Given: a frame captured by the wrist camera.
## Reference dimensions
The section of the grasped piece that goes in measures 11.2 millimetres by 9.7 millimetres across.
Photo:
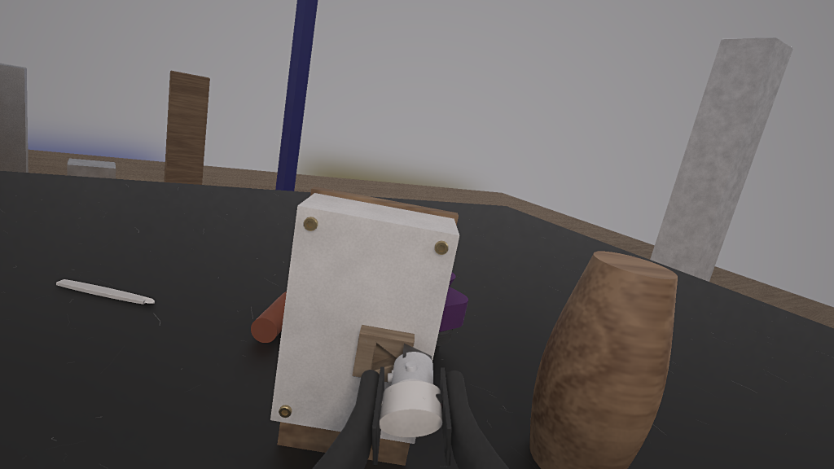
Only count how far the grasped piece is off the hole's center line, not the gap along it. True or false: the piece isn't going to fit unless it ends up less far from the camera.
False
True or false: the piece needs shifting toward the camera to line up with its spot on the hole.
False
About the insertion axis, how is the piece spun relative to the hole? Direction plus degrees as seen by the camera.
CCW 14°
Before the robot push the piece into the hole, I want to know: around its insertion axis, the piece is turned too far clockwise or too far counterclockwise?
Too far counterclockwise
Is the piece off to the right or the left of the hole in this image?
The right
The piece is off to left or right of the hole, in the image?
Right
